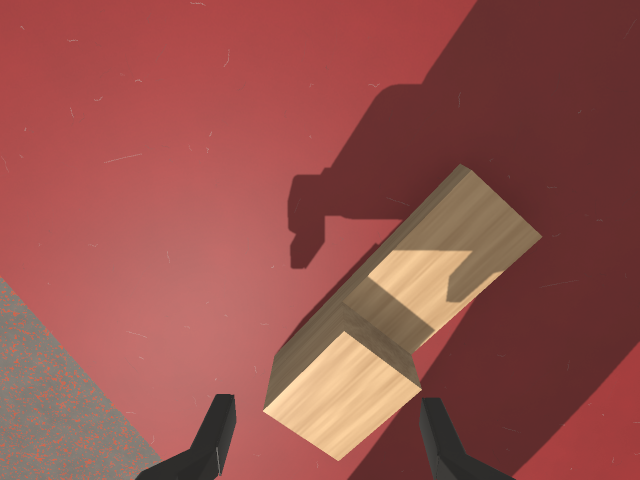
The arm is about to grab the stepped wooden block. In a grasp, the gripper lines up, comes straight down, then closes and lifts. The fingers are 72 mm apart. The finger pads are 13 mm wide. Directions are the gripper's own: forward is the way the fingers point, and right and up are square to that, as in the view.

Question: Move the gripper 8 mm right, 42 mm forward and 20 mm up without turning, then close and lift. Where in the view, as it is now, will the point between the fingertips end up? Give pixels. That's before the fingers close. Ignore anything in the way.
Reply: (345, 309)

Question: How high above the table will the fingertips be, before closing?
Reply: 23 mm

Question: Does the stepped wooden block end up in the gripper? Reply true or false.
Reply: false

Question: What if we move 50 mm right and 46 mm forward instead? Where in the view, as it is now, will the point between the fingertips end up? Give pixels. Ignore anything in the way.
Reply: (430, 342)

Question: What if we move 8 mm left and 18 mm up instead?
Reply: (305, 371)

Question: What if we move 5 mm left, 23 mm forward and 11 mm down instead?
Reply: (315, 391)

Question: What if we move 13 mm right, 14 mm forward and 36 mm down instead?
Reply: (356, 450)

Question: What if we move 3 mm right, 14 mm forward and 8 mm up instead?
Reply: (335, 370)

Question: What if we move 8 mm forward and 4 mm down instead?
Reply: (327, 402)

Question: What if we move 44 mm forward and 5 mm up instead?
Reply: (328, 335)

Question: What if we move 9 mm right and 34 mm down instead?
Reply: (348, 474)
